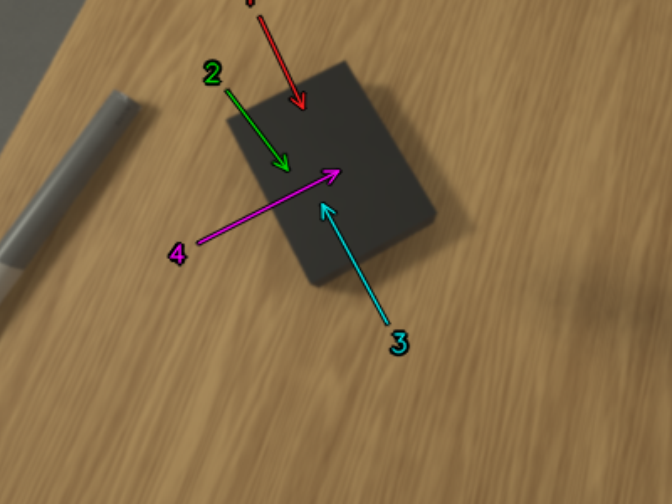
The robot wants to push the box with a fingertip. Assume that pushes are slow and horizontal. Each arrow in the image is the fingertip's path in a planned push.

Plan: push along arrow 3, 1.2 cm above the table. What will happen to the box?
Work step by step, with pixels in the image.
The push goes from (387, 323) to (322, 204).
In the image, it goes mostly up.
The center of mass is at (332, 172).
The push's line passes left of the center of mass.
Pushing up, left of the center of mass, turns it clockwise.
Answer: It slides, and turns clockwise by about 20° (seen from above).
